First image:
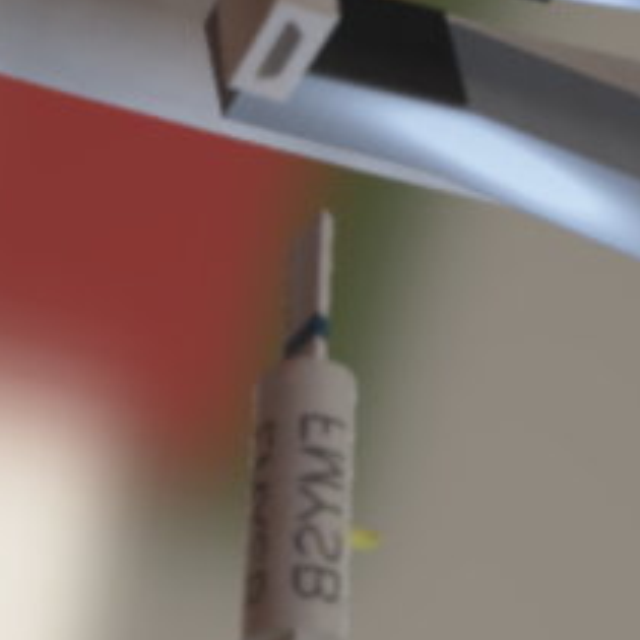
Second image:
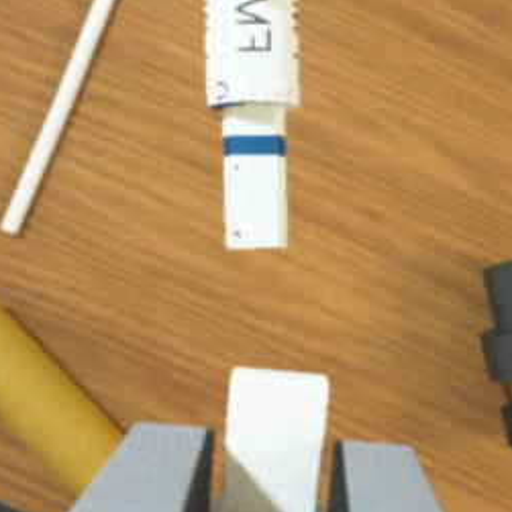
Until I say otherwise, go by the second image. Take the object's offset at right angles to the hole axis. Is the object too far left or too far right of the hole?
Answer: left
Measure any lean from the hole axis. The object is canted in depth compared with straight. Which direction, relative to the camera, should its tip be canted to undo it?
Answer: Away from the camera
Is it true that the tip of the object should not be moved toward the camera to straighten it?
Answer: Yes
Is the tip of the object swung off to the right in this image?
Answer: Yes.
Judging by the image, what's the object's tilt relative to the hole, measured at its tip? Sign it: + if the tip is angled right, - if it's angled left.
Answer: 6°
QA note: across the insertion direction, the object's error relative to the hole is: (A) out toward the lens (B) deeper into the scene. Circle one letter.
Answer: A
